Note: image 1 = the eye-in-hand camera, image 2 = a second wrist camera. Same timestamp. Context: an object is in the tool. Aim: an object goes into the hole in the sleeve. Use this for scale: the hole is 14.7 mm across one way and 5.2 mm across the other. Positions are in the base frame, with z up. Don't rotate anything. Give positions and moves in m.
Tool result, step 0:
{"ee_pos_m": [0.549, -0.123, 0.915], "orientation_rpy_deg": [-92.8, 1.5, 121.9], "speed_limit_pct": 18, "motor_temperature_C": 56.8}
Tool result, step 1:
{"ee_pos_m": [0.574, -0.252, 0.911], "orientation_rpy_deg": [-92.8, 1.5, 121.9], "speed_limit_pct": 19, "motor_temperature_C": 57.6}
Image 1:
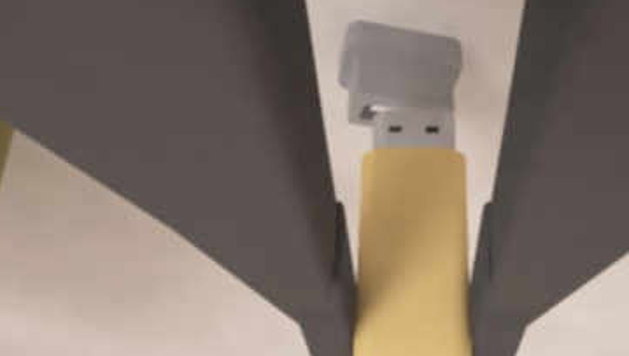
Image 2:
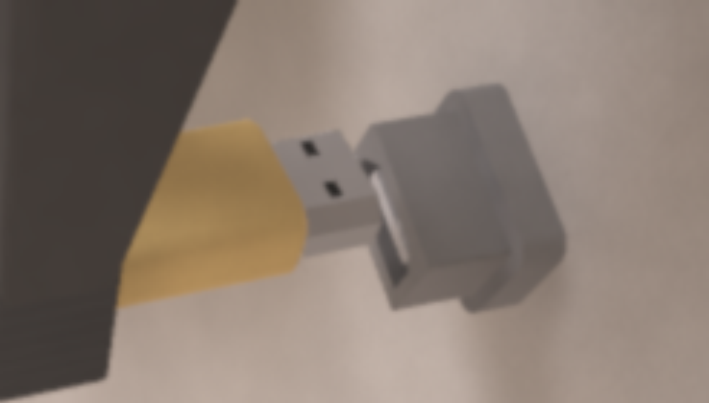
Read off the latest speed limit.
19%

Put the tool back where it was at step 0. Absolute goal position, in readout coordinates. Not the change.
[0.549, -0.123, 0.915]

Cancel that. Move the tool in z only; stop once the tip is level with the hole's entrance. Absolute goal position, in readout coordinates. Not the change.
[0.574, -0.252, 0.903]
